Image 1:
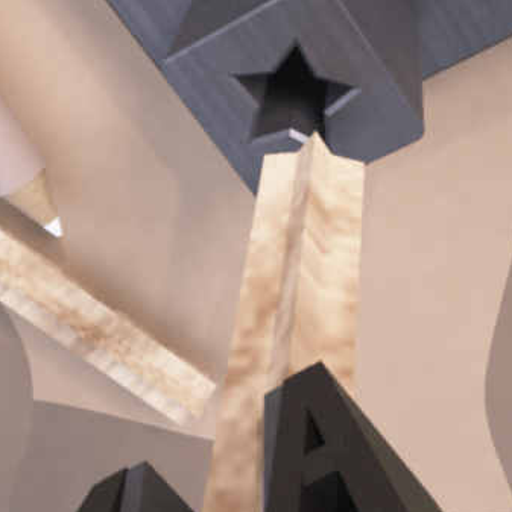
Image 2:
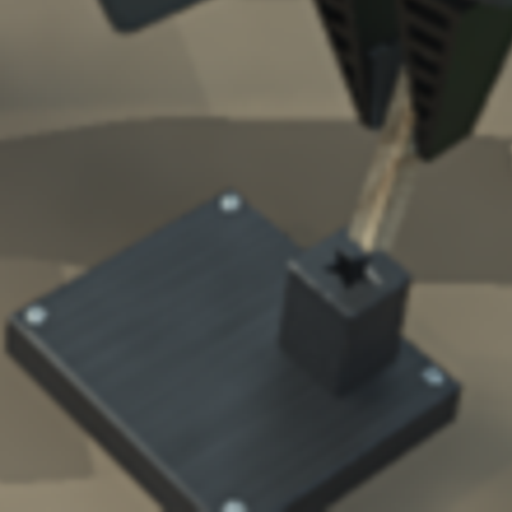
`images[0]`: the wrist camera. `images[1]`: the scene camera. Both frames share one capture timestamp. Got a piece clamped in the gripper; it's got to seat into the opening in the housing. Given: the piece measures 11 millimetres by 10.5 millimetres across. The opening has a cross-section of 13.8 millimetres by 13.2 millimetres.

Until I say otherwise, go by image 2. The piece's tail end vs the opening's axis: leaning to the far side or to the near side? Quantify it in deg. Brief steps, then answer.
If it were straight, the piece would be seen about 47° from end-on
It's seen about 50° from end-on
Its tail end leans 50 - 47 = 3° to the far side, so its tip points to the near side
Answer: Far side, 3°

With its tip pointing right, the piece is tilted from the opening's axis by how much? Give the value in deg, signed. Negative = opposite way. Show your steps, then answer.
Tip at (369, 238)
30 mm back along its center line: (399, 149)
If it were straight, that would be at (384, 149)
The difference has a component of 14.6 px right
At about 4.08 px/mm, that's 14.6 / 4.08 = 3.6 mm
Its tail end leans asin(3.6 / 30) = 7° that way, so its tip points left
Answer: -7

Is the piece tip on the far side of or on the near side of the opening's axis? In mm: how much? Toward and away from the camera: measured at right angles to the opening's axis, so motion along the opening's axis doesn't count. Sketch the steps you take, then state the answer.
Image 2: tip at (369, 238), opening at (350, 268)
Image 1: tip at (313, 171), opening at (292, 101)
Let g be the gap along the axis, d the offset away from image 2's camera, and s the offset to the right in image 2
s ≈ 3.5 mm
In image 2 it looks 8.2 mm out along the axis: 0.72 g + 0.69 d = 8.2
In image 1 it looks 3.9 mm across the axis (right is positive): 0.98 d - 0.19 s = 3.9
Solving: g = 6.9 mm, d = 4.7 mm
Answer: Far side, 4.7 mm
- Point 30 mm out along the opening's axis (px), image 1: (259, 266)
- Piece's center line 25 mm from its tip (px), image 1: (293, 351)
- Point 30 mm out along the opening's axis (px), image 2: (365, 179)
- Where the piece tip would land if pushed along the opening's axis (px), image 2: (366, 258)
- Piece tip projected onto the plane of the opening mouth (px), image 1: (318, 139)
